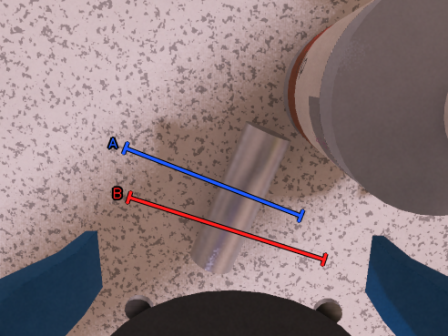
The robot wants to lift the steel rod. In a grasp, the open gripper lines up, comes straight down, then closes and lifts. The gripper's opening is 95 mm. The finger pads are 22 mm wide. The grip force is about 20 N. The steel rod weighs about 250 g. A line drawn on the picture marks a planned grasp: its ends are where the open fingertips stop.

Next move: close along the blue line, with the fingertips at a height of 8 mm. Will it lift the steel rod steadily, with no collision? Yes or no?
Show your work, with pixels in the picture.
Open fingertips: (125, 148) and (300, 215)
Way in: clear.
The fingers overlap it by 16 mm from their tips.
Width at the pads: 22 mm
Once gripped, the pads press on it head-on.
Weight: about 250 g
Center of mass: (238, 198), 2 mm horizontally from the middle of where it's gripped
The pads can hold that.
Answer: Yes
